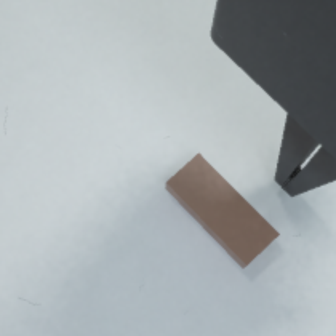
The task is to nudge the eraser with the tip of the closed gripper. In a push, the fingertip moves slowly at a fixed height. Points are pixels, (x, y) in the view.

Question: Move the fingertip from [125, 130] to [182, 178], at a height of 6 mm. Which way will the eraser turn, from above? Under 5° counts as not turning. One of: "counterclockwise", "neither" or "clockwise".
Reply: neither
